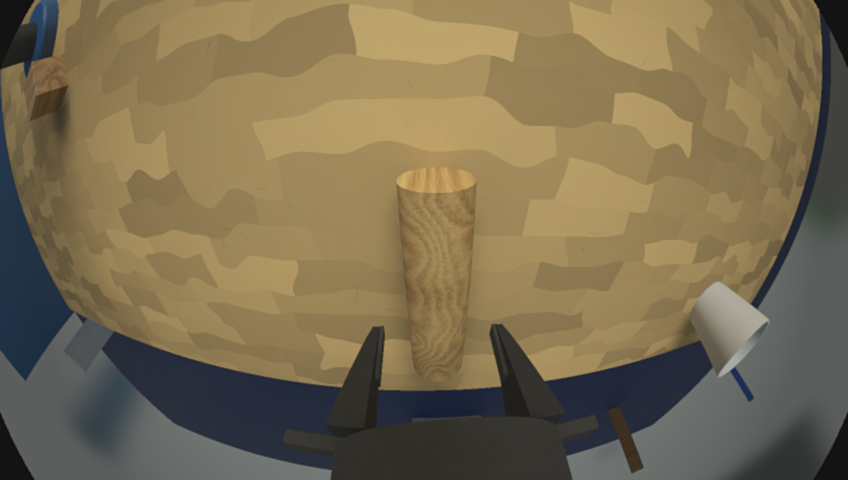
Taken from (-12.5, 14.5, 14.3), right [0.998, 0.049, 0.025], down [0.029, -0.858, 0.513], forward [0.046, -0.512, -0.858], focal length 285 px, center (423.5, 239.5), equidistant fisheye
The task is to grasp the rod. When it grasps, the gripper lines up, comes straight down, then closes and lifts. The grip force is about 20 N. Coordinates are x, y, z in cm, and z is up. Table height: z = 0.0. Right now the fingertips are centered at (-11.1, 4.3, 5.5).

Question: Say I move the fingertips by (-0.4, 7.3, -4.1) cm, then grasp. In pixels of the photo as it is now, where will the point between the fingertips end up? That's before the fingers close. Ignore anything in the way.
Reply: (435, 149)

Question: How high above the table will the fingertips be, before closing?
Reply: 1.5 cm

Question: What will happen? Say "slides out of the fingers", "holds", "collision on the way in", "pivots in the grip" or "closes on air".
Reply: closes on air

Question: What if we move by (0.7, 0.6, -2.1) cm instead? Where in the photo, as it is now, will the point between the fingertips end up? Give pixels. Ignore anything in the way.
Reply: (449, 293)

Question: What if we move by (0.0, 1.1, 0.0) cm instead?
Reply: (440, 313)

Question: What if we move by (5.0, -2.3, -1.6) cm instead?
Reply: (517, 333)

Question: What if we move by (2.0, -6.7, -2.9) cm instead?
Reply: (455, 360)
